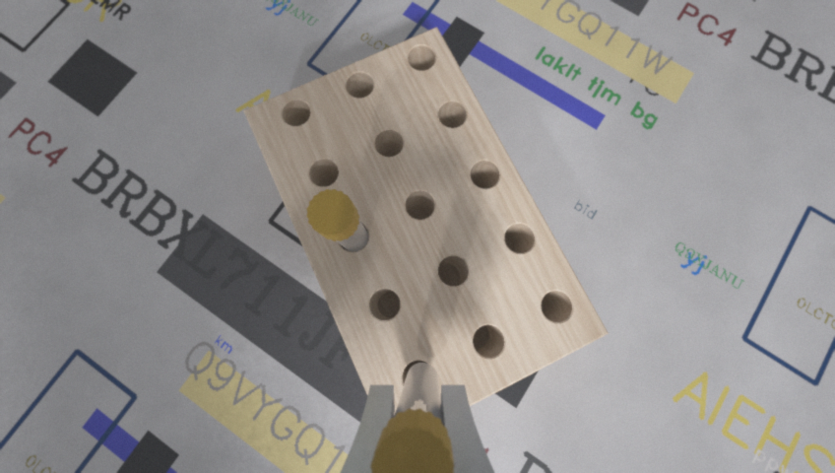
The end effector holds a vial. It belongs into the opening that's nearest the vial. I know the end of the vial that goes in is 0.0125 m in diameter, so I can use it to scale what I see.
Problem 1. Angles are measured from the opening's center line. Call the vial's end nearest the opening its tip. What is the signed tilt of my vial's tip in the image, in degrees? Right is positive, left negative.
2°
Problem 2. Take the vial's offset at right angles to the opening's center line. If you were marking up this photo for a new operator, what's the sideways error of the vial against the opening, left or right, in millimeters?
Right, 1.6 mm
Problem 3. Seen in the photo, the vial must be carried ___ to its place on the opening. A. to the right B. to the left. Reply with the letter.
B
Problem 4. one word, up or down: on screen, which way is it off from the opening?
up
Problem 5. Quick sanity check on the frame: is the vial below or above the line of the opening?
Above
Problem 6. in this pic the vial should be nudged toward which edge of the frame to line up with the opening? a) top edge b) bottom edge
b
